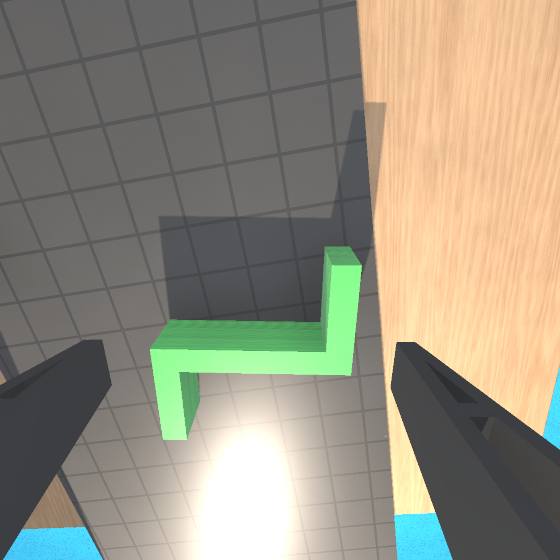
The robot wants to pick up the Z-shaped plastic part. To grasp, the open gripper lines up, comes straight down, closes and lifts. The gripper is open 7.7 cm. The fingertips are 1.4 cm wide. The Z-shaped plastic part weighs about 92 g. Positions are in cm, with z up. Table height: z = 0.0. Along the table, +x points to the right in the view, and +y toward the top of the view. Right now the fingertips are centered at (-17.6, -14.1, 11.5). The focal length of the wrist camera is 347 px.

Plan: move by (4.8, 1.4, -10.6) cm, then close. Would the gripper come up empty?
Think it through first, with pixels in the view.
Open fingertips: (286, 228) and (431, 228)
Their height above the table: 1.0 cm
Way in: clear.
Between the pads: nothing. They close 0.5 cm to the side of it.
Answer: Yes
